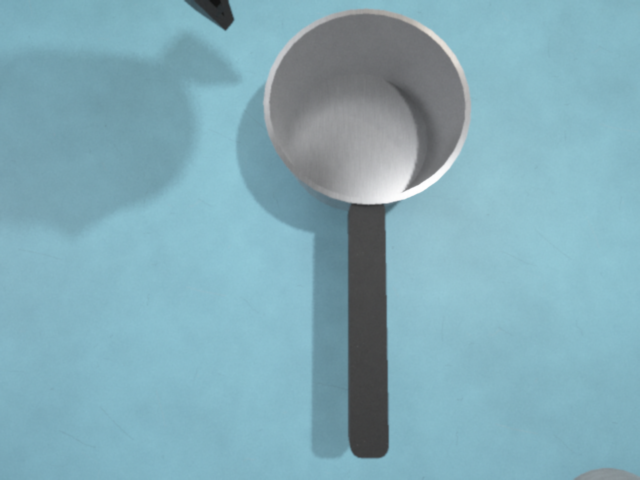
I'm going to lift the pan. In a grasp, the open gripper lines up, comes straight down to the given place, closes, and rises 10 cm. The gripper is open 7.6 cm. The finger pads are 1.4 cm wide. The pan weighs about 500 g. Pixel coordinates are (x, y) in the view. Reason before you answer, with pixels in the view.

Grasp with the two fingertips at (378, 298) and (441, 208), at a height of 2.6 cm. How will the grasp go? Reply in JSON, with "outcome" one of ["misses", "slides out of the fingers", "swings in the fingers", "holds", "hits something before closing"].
Way in: a finger hits the pan at (376, 293).
Answer: {"outcome": "hits something before closing"}
